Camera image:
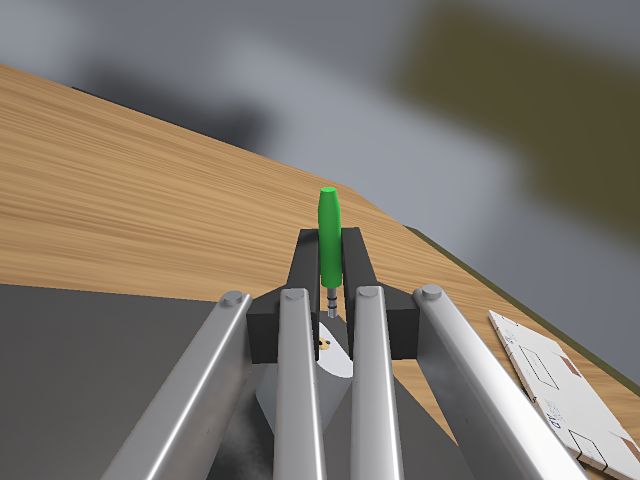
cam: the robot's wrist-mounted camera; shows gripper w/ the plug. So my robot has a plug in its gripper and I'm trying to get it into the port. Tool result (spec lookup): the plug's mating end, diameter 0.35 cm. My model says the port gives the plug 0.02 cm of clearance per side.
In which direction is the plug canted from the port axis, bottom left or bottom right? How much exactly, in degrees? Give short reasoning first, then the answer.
Bottom at (332, 316)
30 mm back along its center line: (330, 242)
If it were straight, that would be at (367, 245)
The difference has a component of 34.7 px left
At about 2.89 px/mm, that's 34.7 / 2.89 = 12.0 mm
Its rear end leans asin(12.0 / 30) = 24° that way, so its bottom points right
So: 24 deg right
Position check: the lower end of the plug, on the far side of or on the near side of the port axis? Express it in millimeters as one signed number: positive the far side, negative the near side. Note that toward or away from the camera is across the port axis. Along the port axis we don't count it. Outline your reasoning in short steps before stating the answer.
Bottom at (332, 316), port at (317, 342)
Gap along the axis ≈ 11.6 mm
Pushed straight in, it lands at (320, 341)
Its miss has a component of 1.5 px to the far side
Scale that way ≈ 1.25 px/mm
Offset = 1.5 / 1.25 = 1.2 mm
So: 1.2
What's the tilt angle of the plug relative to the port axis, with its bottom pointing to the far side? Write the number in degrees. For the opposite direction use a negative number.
14
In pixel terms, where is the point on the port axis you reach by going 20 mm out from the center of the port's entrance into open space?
(340, 297)
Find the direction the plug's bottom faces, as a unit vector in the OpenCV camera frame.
[0.04, 0.91, 0.41]
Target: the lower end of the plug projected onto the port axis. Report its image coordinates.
(330, 316)
